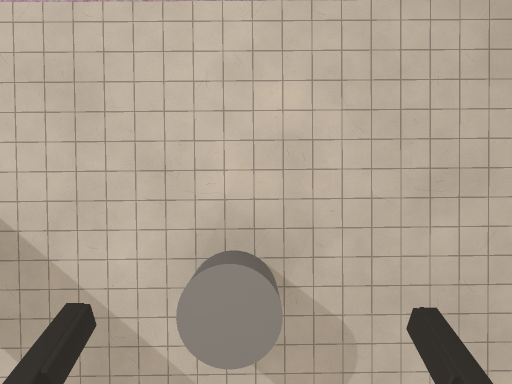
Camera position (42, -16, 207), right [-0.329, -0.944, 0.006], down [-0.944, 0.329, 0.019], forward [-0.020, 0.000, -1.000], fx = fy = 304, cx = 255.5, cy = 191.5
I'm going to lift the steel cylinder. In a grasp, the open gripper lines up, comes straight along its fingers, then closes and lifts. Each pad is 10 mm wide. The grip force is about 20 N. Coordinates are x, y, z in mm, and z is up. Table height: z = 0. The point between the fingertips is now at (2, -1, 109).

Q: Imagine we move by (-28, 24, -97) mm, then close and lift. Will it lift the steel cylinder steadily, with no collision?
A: Yes

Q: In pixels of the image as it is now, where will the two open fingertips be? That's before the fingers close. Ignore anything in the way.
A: (153, 302) and (311, 304)

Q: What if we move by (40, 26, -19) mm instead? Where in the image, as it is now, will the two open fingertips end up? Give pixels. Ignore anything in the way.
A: (22, 216) and (287, 220)

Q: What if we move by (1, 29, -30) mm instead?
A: (66, 305) and (307, 308)

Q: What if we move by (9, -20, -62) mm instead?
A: (185, 235) and (378, 238)

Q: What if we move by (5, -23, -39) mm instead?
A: (183, 251) and (409, 254)

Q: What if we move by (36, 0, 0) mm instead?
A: (55, 208) and (372, 212)
